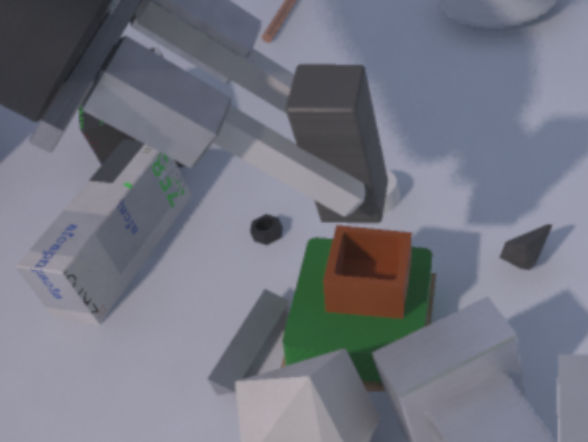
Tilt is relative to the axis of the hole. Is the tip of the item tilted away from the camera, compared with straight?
Yes

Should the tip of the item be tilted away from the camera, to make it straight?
No

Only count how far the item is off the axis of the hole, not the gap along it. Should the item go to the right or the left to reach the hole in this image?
The right

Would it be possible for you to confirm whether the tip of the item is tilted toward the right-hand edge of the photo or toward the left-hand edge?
It is tilted toward the right-hand edge.

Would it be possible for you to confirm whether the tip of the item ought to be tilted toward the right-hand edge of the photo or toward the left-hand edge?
It ought to be tilted toward the left-hand edge.
